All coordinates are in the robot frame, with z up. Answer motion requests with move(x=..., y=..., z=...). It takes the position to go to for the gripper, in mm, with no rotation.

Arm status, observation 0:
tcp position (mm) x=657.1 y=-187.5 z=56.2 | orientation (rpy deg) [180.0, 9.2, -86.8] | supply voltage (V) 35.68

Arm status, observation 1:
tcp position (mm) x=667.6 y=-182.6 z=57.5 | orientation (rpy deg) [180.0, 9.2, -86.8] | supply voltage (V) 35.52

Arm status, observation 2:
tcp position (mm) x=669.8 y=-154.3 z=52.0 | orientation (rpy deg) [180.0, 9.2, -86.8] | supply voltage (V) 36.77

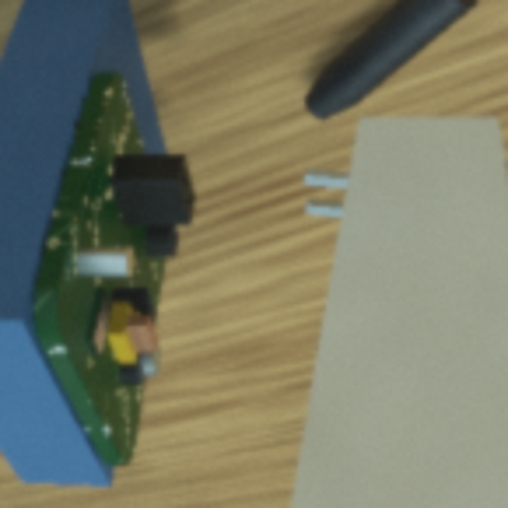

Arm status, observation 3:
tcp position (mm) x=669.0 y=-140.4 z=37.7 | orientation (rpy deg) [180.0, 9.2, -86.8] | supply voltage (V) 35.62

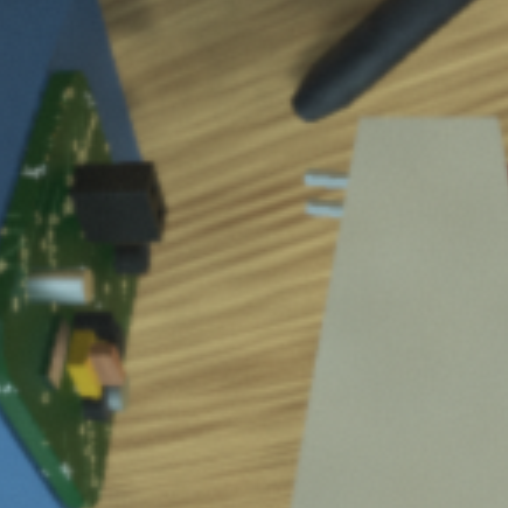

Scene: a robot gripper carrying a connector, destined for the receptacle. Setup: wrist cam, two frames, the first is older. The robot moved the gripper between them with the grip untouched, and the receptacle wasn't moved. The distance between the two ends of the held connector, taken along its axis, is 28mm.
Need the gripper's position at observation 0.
x=657.1 y=-187.5 z=56.2
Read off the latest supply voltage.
35.62 V
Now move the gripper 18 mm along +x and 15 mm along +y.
move(x=687.0, y=-125.4, z=37.7)
